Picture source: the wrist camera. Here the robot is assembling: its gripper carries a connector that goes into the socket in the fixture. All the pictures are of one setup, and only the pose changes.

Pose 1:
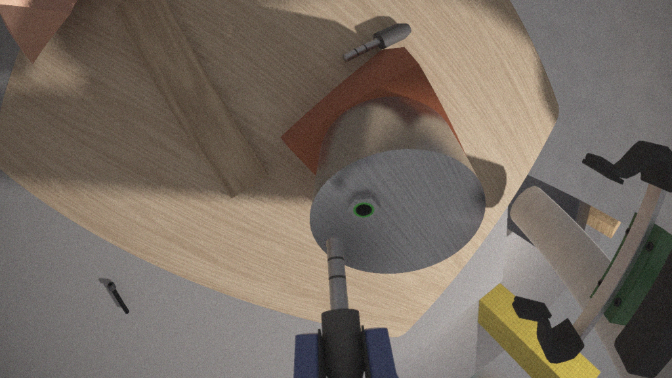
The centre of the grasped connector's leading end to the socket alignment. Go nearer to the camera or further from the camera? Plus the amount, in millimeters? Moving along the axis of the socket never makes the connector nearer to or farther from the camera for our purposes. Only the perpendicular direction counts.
Nearer, 1.8 mm
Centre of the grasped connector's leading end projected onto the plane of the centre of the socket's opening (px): (335, 212)
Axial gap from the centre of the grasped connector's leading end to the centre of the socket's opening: 14.8 mm

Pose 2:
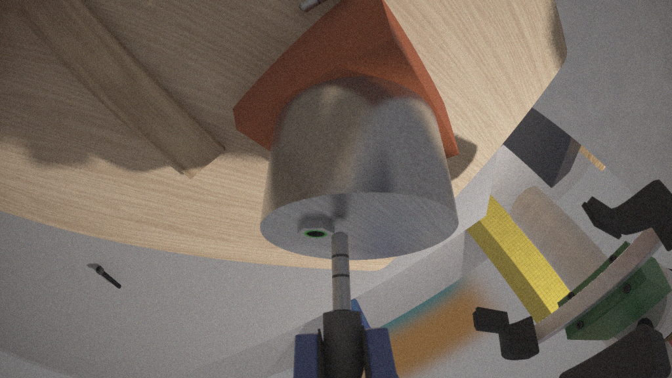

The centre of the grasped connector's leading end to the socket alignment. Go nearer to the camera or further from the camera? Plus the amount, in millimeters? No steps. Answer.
Further, 1.3 mm
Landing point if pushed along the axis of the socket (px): (339, 233)
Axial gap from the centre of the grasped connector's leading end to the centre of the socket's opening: 0.3 mm

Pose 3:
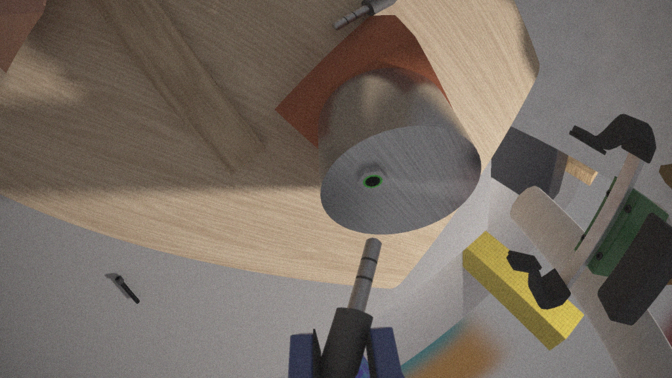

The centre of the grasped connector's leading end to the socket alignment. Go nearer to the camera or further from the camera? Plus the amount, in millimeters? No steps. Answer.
Further, 1.0 mm
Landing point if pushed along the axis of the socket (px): (364, 181)
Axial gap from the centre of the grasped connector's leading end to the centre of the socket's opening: 30.5 mm

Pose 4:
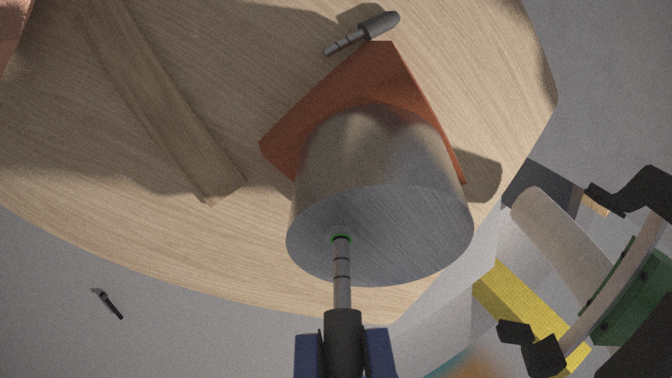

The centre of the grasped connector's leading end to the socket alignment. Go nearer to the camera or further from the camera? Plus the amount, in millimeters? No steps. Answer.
Further, 0.4 mm
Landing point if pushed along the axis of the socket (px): (341, 239)
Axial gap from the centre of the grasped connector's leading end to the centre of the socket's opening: 0.2 mm

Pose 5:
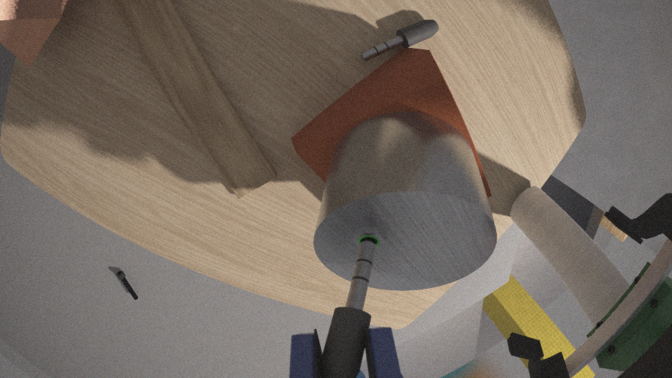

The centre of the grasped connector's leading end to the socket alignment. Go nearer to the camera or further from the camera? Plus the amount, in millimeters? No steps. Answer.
Further, 1.9 mm
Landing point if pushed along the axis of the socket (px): (368, 239)
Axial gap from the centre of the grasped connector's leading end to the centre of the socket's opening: 2.1 mm

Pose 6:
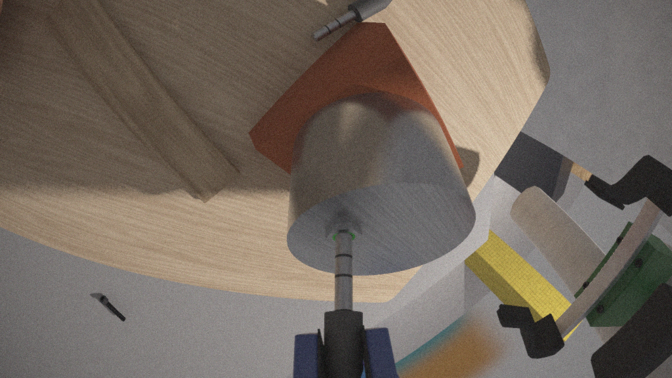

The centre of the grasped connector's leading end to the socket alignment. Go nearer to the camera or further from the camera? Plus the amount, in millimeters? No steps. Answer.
Further, 4.0 mm
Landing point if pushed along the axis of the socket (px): (343, 232)
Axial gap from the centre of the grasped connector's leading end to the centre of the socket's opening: 0.8 mm

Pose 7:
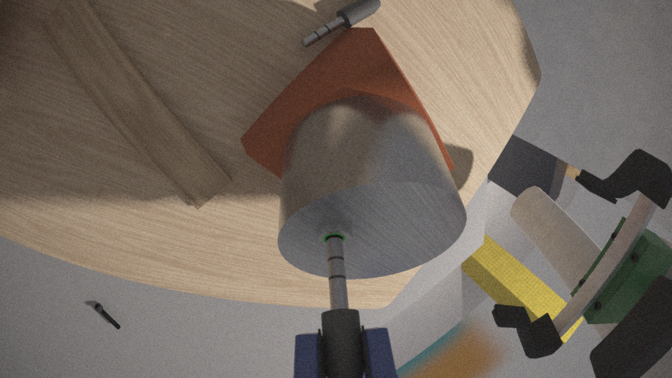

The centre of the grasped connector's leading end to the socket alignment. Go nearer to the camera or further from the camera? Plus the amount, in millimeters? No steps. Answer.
0.0 mm
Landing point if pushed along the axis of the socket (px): (334, 239)
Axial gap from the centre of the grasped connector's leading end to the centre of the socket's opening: 0.1 mm
